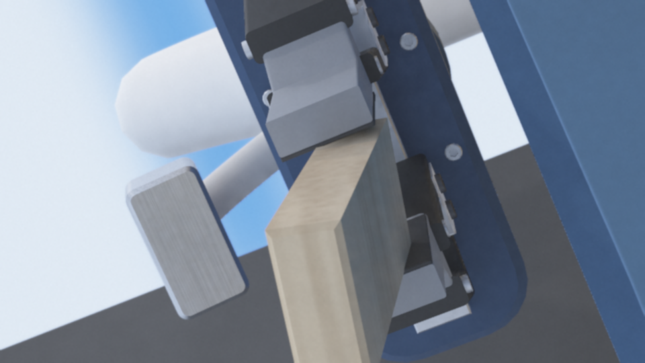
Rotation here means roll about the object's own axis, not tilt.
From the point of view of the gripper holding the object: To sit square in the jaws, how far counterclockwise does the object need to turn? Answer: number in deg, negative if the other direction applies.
-12

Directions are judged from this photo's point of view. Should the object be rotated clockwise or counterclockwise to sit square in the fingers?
counterclockwise

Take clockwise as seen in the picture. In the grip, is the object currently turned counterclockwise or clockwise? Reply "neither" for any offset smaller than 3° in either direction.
clockwise

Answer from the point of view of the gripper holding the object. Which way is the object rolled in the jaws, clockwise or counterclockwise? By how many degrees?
12° counterclockwise
